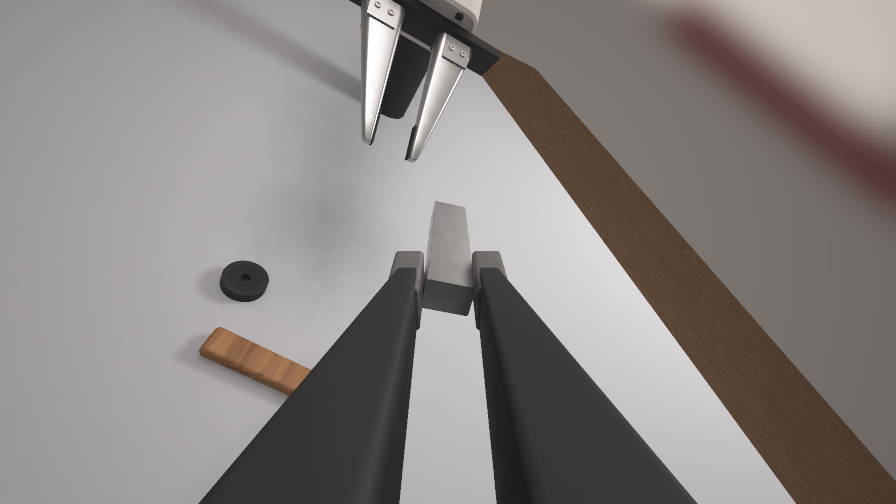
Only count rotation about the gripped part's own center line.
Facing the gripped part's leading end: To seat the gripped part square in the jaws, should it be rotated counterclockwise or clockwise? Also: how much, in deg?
clockwise, 13 degrees
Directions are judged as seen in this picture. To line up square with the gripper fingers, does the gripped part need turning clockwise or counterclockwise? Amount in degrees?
counterclockwise, 13 degrees
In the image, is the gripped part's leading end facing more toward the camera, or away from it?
away
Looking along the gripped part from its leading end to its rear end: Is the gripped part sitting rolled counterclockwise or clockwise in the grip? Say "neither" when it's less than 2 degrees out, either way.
counterclockwise
